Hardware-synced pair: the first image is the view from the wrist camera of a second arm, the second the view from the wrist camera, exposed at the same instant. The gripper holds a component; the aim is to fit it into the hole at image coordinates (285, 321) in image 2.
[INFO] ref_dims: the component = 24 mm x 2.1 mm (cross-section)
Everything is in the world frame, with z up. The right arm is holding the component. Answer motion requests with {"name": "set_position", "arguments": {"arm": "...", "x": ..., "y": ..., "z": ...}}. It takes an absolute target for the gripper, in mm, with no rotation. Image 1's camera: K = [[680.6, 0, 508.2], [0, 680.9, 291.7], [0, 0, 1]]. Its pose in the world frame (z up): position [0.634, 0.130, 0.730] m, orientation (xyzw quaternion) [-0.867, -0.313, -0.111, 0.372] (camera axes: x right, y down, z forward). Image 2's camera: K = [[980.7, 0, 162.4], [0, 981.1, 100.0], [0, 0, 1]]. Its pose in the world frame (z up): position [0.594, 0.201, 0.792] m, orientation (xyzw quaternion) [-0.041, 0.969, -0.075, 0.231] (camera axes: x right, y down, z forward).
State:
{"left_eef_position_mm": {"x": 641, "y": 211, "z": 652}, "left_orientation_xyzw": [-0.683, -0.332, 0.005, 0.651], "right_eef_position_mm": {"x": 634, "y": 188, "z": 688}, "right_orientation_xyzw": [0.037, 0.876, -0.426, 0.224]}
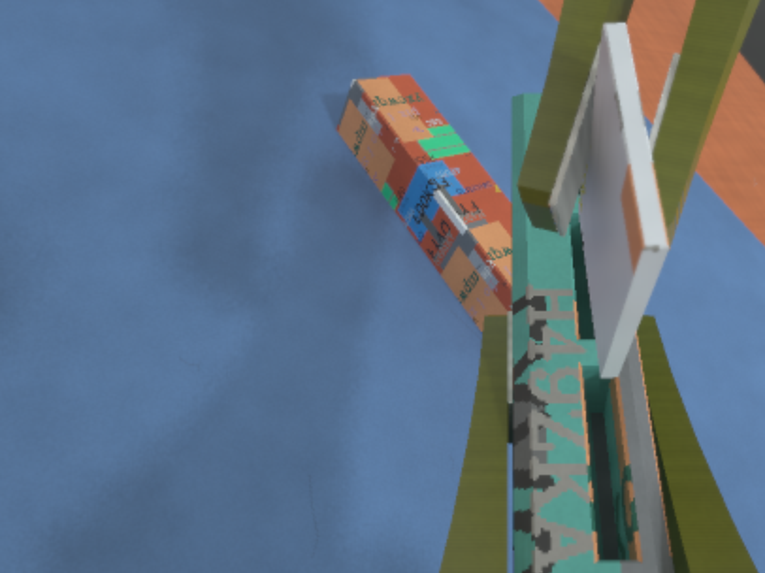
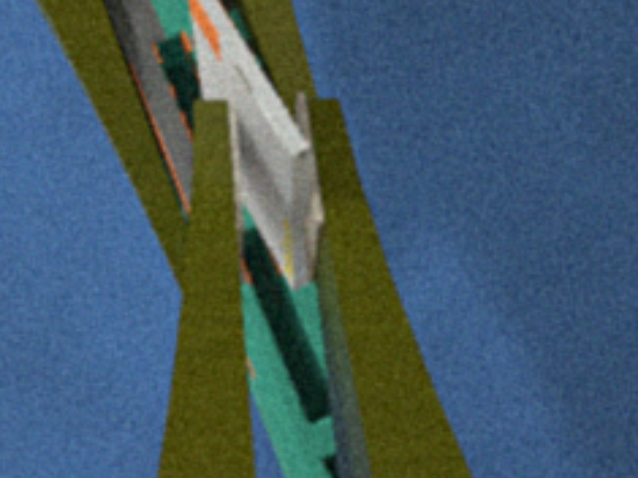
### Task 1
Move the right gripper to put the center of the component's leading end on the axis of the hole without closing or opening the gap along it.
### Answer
{"name": "set_position", "arguments": {"arm": "right", "x": 628, "y": 200, "z": 688}}
